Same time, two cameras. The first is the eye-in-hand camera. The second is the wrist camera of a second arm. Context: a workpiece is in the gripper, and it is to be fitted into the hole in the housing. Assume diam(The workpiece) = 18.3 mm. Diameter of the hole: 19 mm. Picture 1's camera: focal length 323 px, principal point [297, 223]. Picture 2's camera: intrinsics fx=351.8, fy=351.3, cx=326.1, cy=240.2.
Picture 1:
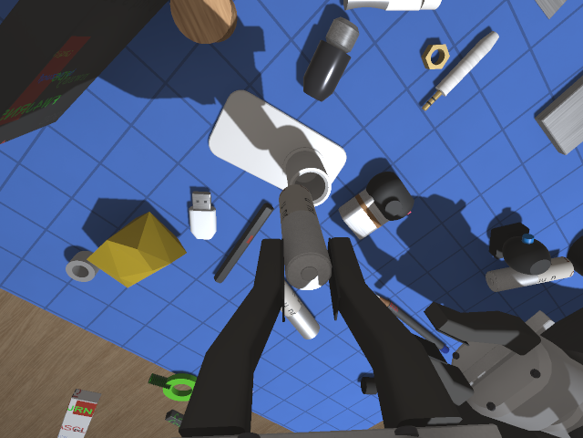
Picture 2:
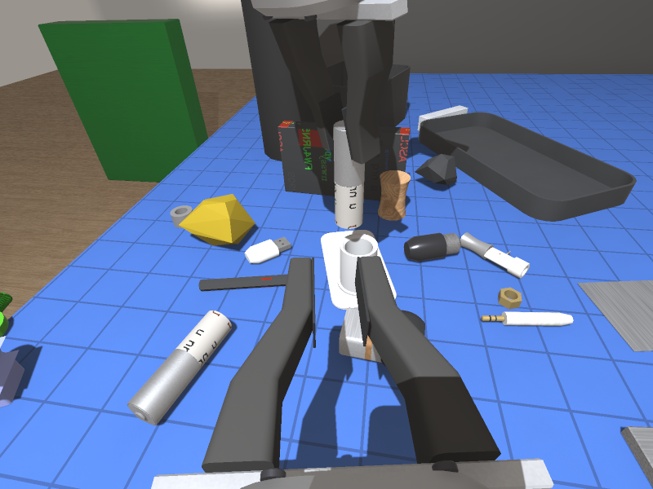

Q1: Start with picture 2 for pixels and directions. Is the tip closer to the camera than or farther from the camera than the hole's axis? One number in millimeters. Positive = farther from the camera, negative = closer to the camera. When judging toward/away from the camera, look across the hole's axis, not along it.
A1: 7
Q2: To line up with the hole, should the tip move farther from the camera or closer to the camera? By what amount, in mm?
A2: Closer, 7 mm
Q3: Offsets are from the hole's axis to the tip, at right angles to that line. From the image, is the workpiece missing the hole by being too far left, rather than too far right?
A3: Yes
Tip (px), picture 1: [295, 199]
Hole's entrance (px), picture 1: [310, 188]
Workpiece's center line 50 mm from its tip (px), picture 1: [304, 250]
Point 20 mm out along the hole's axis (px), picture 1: [314, 203]
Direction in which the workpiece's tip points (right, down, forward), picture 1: [-0.09, -0.49, 0.86]
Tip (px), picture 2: [348, 221]
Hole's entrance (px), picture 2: [358, 244]
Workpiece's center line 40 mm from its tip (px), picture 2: [349, 166]
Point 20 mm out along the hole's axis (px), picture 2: [359, 220]
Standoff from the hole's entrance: 14 mm
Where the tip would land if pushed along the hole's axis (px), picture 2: [348, 238]
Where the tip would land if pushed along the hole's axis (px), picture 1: [293, 189]
